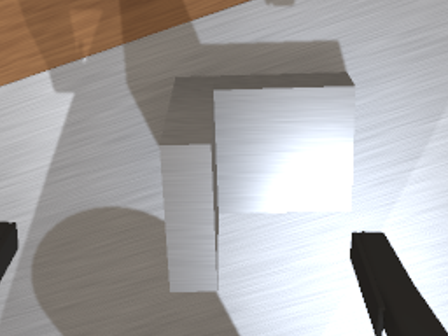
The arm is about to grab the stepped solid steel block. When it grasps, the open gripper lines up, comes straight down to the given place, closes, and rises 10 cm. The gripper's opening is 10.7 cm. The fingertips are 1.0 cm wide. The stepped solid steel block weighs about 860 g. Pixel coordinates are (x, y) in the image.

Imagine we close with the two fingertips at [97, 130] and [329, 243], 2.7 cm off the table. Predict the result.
It swings in the fingers, since they grip too far from its center of mass.
